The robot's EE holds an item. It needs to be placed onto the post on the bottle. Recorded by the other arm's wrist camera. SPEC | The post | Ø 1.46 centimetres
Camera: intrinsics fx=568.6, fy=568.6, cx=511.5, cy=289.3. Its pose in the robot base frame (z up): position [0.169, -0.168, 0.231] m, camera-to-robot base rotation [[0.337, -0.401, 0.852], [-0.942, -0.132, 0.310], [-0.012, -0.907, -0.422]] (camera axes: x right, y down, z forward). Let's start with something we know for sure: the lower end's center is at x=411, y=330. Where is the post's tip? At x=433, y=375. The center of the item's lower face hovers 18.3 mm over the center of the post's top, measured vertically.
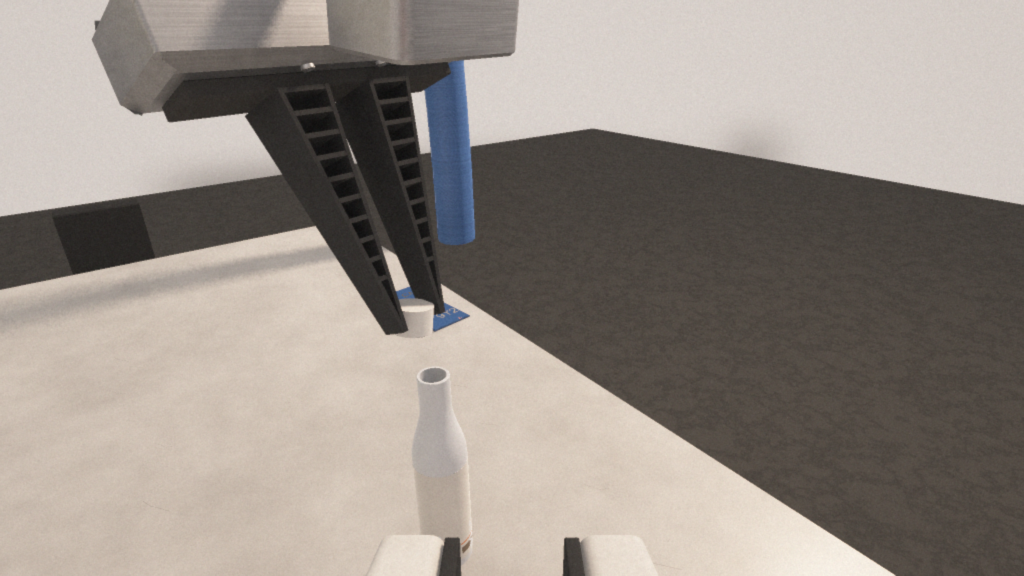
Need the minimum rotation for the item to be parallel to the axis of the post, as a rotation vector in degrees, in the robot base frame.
[-3, -9, 0]
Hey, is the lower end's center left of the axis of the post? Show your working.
Lower end at x=411, y=330, post at x=433, y=375
Gap along the axis ≈ 18.3 mm
Pushed straight on, it lands at x=415, y=366
Its miss has a component of 16.9 px left
Scale that way ≈ 2.28 px/mm
Offset = 16.9 / 2.28 = 7.4 mm
=> Yes
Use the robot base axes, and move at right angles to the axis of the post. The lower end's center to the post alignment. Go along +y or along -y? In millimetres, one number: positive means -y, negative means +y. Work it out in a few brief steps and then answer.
Move right ≈ 7.4 mm, along [0.51, -0.86, 0.00]
Move farther from the camera ≈ -8.8 mm, along [0.86, 0.51, 0.00]
y: 7.4 × -0.86 + -8.8 × 0.51 = -10.9 mm
=> 10.9
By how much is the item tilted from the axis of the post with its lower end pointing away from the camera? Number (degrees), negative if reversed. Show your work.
If it were straight, the item would be seen about 62° from end-on
It's seen about 69° from end-on
Its top leans 69 - 62 = 7° farther from the camera, so its lower end points closer to the camera
=> -7
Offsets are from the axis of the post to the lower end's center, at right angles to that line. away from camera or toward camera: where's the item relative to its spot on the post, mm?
away from camera, 8.8 mm
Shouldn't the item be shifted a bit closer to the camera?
Yes
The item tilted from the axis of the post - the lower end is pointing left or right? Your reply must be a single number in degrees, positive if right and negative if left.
-7
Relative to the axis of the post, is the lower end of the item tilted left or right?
Left
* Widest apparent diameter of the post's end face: 33 px
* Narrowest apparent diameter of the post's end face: 18 px
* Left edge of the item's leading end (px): x=390, y=330
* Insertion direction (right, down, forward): [0.01, 0.91, 0.42]
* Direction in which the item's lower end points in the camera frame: [-0.09, 0.95, 0.29]
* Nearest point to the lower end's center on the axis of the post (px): x=430, y=338
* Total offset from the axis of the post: 11.5 mm
